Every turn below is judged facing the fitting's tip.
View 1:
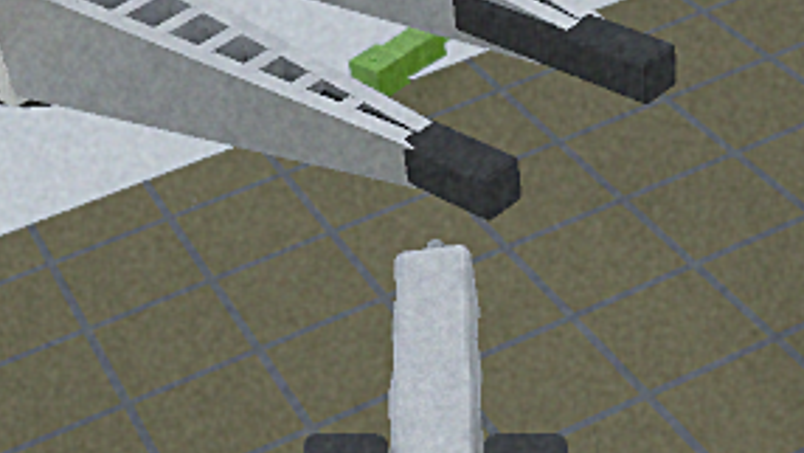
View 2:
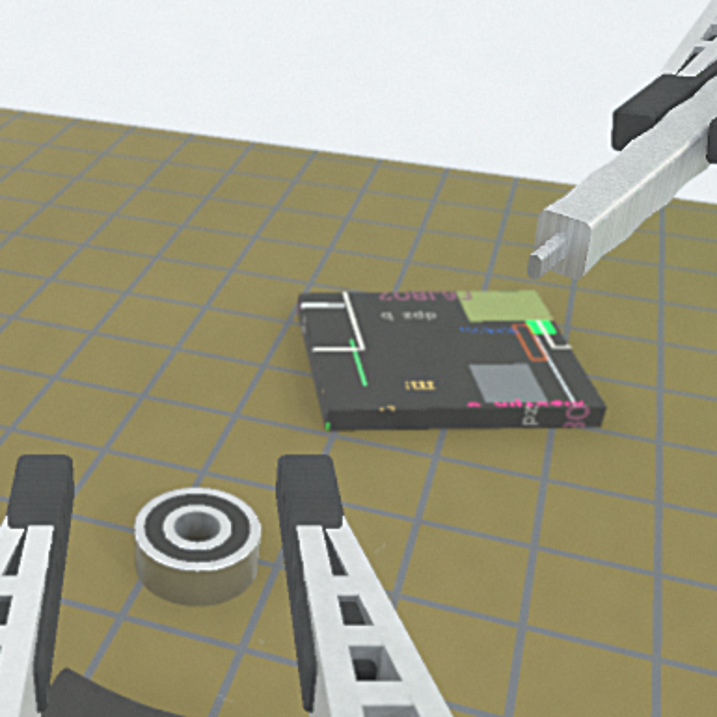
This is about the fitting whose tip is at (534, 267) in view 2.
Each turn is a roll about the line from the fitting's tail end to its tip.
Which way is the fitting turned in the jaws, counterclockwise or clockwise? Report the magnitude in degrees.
Clockwise, 8°
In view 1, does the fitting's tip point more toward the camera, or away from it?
Away
